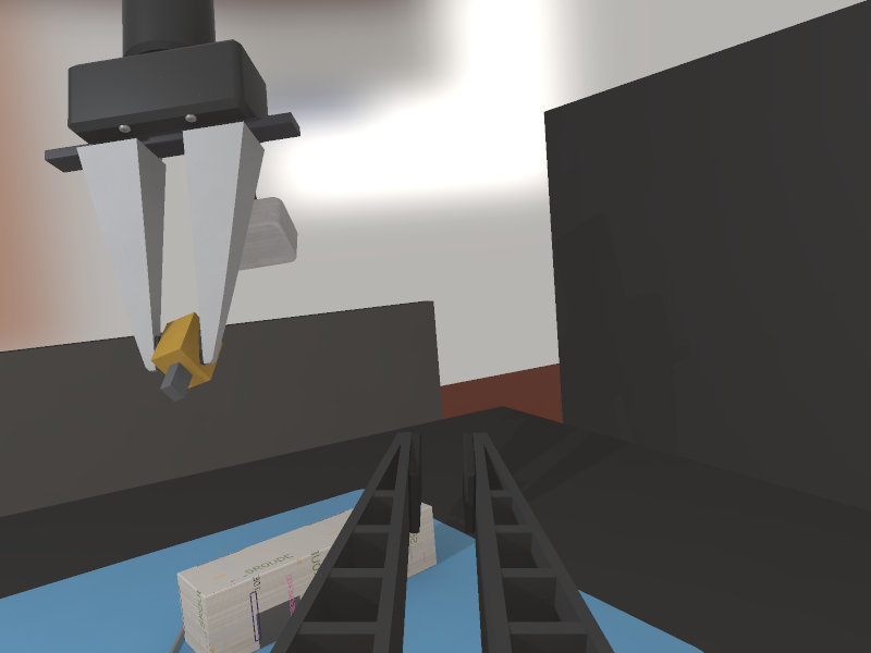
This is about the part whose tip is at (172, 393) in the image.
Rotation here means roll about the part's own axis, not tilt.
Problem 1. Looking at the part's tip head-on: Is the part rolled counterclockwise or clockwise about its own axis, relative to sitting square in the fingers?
counterclockwise
